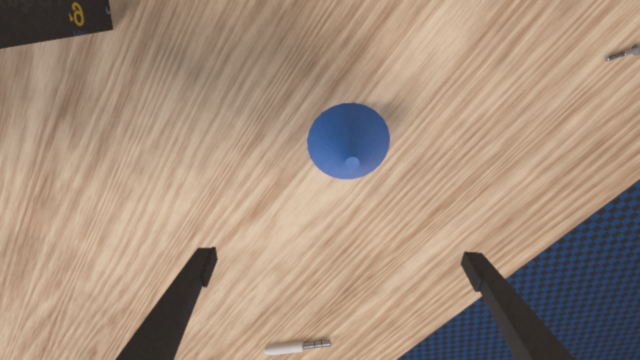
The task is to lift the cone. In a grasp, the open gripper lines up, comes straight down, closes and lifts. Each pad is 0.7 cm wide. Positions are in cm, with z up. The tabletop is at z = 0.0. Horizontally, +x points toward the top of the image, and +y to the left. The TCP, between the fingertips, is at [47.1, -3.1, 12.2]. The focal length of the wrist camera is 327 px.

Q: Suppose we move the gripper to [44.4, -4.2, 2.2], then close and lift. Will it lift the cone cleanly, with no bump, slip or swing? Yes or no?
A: No

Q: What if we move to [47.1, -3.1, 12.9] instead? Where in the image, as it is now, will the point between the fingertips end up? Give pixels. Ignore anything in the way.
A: [341, 268]

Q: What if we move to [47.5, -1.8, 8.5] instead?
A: [309, 196]

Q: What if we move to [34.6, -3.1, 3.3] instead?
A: [329, 296]

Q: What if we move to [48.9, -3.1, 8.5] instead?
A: [336, 171]
